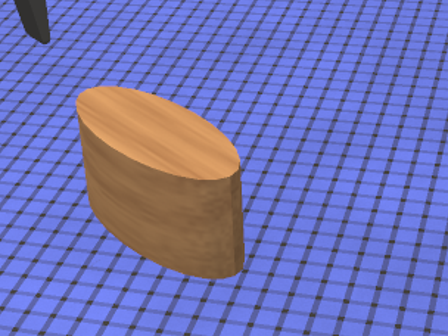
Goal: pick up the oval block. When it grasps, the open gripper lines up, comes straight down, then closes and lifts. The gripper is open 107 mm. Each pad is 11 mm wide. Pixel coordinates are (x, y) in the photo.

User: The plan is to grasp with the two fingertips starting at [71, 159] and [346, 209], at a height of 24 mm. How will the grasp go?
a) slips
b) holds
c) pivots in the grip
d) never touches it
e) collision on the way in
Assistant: b
